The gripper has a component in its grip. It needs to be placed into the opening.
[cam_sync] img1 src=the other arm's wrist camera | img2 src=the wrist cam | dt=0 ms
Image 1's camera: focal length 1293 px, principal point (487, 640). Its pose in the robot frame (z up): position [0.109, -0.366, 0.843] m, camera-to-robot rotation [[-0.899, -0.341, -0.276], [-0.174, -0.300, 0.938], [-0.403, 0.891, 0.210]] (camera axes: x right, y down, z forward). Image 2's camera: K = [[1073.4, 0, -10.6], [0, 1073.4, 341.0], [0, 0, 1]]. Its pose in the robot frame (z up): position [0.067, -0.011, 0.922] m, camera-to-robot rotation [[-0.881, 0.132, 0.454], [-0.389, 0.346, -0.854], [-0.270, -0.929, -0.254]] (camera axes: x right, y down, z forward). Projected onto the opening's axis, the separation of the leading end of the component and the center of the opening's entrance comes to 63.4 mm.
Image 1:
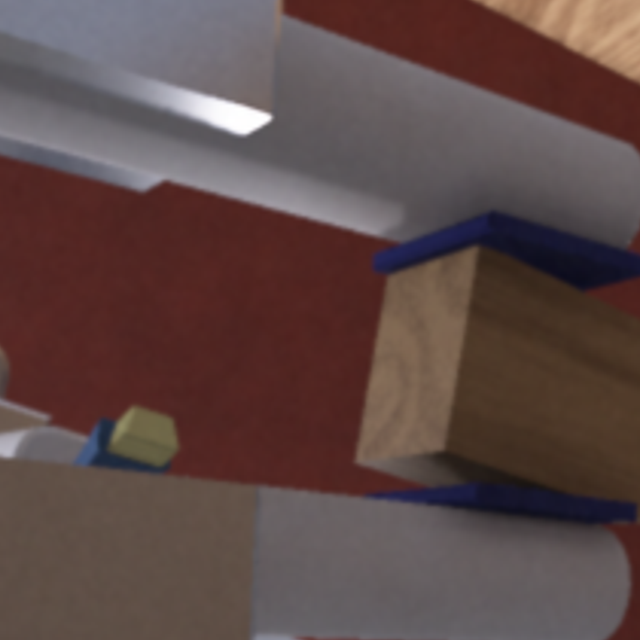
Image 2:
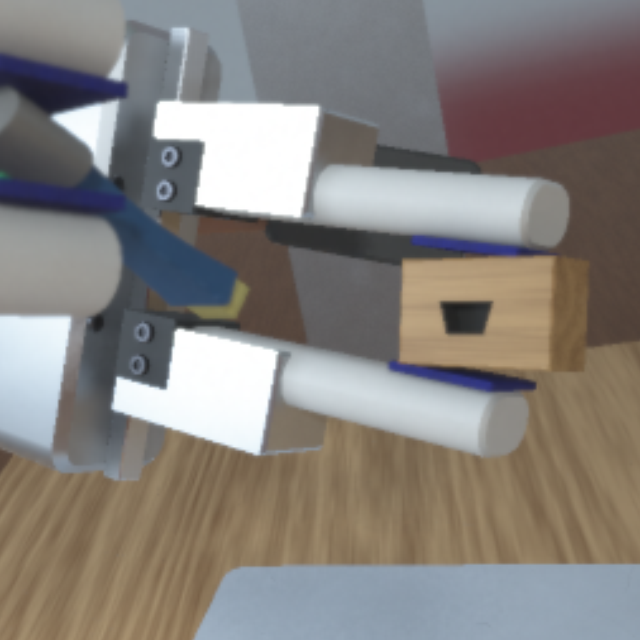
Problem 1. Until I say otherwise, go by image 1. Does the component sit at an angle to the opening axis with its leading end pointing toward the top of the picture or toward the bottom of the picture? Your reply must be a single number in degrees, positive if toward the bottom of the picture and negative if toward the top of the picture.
-19
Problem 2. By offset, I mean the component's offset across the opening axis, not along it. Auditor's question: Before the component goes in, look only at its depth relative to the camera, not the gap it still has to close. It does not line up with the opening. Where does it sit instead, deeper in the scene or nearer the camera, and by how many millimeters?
Nearer the camera, 8 mm
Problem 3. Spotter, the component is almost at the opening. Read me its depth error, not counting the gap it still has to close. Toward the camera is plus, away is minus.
+8 mm
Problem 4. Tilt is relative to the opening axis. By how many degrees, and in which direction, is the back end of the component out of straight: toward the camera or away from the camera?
8°, toward the camera
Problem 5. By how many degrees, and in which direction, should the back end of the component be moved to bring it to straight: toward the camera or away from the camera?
8°, away from the camera
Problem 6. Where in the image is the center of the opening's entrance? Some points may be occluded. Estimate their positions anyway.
(467, 394)
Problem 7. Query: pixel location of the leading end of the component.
(153, 426)
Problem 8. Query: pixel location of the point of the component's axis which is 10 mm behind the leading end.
(124, 455)
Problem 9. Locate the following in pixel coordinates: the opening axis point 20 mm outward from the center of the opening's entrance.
(369, 413)
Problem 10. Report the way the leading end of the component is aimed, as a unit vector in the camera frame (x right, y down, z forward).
[0.62, -0.32, -0.71]
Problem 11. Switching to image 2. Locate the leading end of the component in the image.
(223, 304)
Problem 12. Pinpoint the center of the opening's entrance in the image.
(465, 318)
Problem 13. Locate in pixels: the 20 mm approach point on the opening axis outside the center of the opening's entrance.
(413, 314)
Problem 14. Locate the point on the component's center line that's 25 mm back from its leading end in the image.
(129, 235)
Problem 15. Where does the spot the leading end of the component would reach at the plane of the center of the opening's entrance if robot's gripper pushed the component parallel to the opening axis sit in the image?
(418, 316)
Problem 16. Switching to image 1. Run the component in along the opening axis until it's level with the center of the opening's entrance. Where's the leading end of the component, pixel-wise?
(401, 370)
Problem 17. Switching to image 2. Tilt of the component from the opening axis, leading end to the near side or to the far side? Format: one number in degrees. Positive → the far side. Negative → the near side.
0
